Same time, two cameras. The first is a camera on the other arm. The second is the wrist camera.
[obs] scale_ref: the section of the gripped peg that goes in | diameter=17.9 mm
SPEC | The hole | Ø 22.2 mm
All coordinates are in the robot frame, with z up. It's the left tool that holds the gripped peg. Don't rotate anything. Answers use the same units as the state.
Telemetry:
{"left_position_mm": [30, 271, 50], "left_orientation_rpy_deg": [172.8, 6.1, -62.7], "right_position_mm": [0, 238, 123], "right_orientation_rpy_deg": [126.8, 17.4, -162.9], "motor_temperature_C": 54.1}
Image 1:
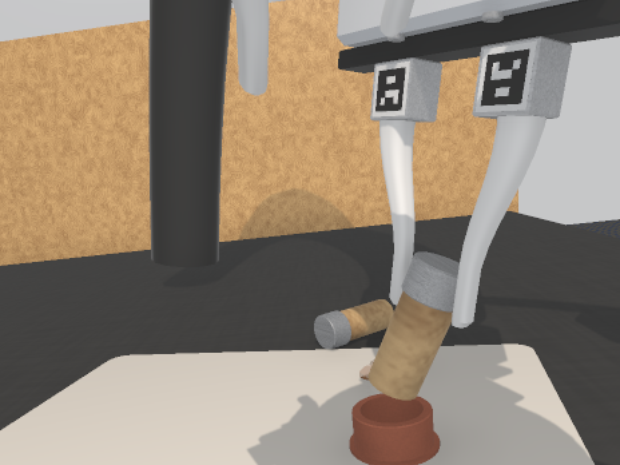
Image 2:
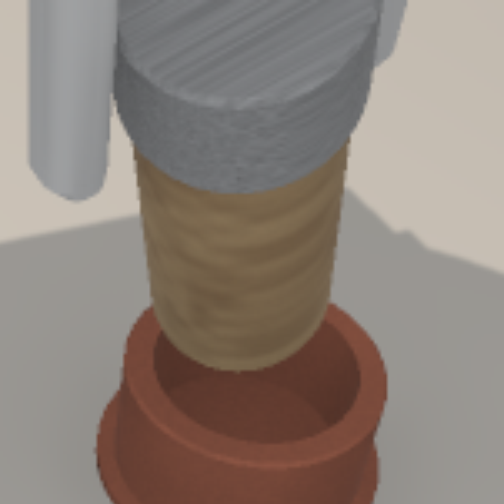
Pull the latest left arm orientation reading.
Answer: [172.8, 6.1, -62.7]
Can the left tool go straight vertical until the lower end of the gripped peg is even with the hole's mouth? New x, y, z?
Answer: [30, 271, 39]
